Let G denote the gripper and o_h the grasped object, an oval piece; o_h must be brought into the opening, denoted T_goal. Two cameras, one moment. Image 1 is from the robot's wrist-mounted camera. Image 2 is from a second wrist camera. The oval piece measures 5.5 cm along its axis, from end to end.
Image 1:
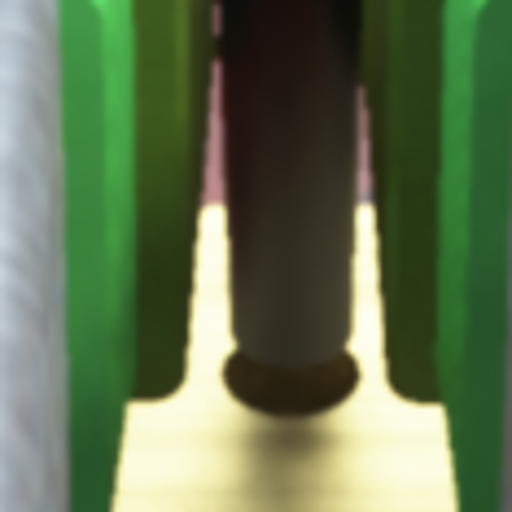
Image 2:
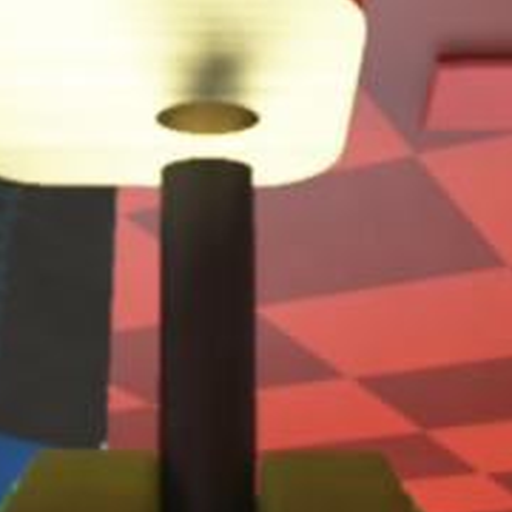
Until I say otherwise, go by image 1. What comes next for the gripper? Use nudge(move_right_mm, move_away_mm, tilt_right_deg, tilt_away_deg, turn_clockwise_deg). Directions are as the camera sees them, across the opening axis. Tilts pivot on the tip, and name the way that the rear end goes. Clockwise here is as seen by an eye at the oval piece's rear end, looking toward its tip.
nudge(0.0, -0.2, 1, 0, 0)

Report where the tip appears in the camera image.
(291, 329)

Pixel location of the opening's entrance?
(291, 373)

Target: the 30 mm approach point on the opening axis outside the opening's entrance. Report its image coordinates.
(294, 69)

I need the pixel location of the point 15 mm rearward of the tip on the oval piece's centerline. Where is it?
(290, 181)

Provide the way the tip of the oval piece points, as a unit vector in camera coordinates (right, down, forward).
[0.01, 0.74, 0.67]

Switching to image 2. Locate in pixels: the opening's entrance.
(207, 119)

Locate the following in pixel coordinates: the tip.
(207, 170)

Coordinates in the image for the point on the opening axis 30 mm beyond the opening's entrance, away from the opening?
(205, 457)

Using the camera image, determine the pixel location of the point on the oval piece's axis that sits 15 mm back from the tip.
(207, 337)

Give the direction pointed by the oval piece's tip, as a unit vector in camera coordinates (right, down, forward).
[0.00, -0.98, 0.19]

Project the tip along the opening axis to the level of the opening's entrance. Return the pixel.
(207, 120)

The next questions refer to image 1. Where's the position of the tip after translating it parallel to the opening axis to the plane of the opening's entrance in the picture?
(291, 370)
